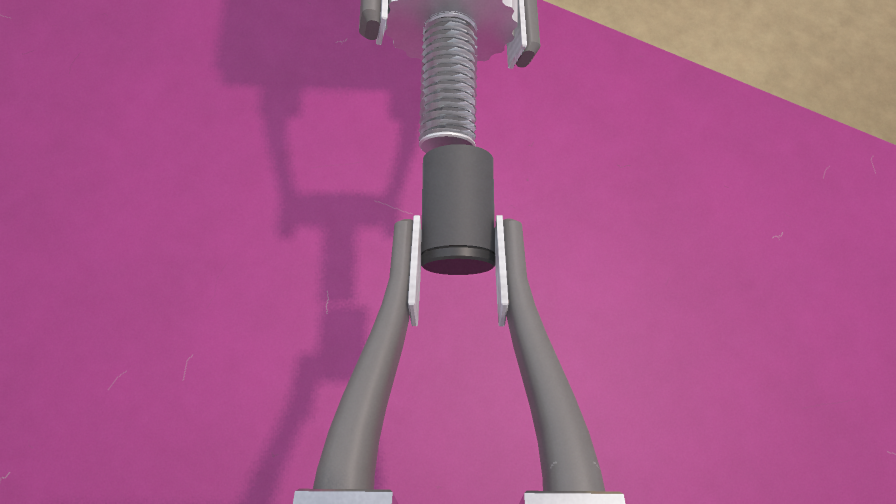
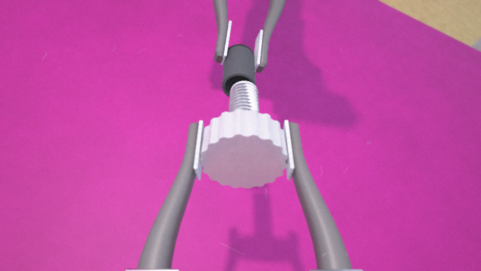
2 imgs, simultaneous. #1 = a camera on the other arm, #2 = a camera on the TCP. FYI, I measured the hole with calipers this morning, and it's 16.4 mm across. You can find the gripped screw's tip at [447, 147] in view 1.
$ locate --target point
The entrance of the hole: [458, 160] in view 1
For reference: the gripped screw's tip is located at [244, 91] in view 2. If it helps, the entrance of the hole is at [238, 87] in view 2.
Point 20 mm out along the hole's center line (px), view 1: [457, 95]
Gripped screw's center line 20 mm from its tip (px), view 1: [448, 81]
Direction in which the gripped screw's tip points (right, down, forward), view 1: [-0.02, 0.98, -0.21]
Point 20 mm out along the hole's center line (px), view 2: [238, 112]
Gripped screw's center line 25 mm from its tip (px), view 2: [243, 122]
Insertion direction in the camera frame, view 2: [0.01, -0.77, 0.64]
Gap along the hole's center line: 3.6 mm
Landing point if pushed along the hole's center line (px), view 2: [244, 87]
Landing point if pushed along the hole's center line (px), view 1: [447, 159]
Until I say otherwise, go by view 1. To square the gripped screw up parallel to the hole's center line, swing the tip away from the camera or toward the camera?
Toward
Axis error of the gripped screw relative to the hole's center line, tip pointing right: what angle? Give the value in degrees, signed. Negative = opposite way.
-1
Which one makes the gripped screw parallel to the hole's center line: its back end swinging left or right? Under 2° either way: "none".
none
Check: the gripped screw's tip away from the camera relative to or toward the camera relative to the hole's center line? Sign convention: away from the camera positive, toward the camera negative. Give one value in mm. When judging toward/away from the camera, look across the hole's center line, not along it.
-0.6
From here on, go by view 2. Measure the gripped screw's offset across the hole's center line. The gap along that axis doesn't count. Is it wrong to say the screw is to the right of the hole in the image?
No
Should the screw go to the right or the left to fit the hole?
It should go to the left.
